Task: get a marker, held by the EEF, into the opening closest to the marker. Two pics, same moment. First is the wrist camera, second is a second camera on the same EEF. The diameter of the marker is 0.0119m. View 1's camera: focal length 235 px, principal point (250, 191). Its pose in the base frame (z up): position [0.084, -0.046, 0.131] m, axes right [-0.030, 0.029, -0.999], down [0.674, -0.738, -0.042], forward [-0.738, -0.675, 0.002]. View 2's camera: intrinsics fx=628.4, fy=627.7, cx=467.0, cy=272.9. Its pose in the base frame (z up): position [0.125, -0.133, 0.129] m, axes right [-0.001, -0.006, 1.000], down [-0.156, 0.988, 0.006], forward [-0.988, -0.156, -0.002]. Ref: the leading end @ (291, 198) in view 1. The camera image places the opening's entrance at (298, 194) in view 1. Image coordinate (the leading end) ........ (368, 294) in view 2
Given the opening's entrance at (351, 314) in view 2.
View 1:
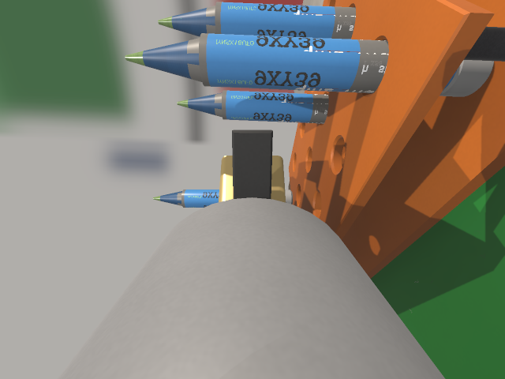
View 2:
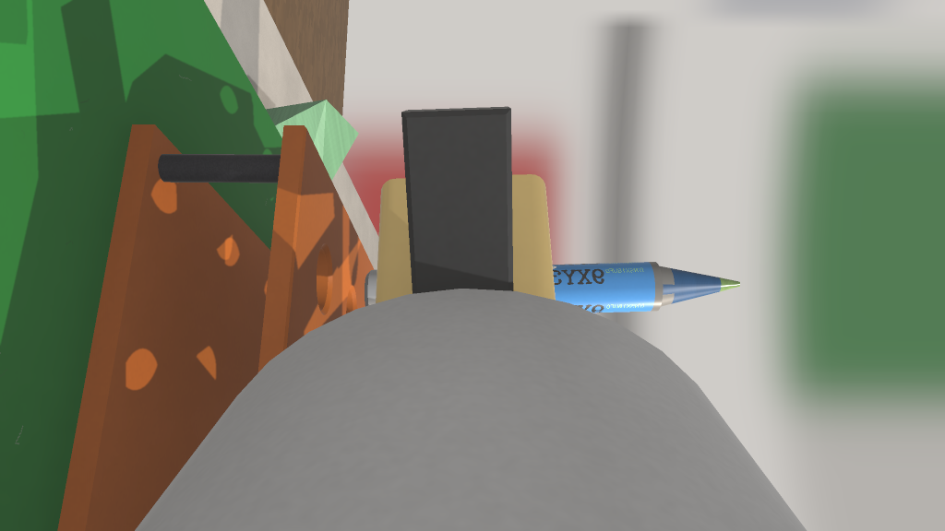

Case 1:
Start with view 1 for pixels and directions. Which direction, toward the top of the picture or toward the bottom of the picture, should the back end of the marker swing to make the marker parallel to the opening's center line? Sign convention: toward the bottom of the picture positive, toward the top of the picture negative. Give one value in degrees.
-2

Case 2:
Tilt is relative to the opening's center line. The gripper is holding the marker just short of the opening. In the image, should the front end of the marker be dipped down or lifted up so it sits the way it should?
down

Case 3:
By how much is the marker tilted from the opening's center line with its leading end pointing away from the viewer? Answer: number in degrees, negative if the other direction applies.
0

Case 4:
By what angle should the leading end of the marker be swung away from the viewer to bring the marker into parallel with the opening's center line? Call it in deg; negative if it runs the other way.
0

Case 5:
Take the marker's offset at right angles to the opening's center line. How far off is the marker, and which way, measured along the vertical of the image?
3 mm toward the bottom

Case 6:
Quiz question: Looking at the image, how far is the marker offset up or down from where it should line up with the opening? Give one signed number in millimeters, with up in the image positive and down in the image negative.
-3 mm

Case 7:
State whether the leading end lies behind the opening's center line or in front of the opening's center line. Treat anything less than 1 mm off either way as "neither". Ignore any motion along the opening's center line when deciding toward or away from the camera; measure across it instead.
Behind

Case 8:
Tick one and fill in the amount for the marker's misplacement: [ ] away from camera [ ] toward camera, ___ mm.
Away from camera, 4 mm
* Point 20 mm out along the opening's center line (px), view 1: (266, 193)
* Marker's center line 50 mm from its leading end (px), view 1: (214, 198)
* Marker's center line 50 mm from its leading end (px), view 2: (574, 288)
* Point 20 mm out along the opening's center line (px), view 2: (435, 314)
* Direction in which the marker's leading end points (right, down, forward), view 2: [-1.00, 0.03, 0.02]
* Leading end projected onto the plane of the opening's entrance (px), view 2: (353, 294)
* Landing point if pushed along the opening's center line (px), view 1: (297, 199)
